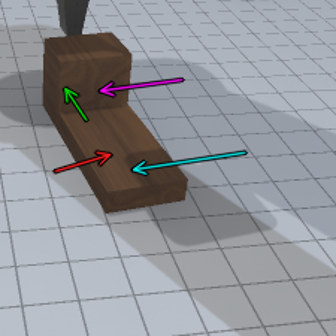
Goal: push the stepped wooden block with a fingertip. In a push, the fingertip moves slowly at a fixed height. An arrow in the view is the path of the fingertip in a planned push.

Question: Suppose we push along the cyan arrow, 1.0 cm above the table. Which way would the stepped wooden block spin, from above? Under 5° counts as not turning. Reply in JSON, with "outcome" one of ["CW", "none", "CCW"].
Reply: {"outcome": "CW"}
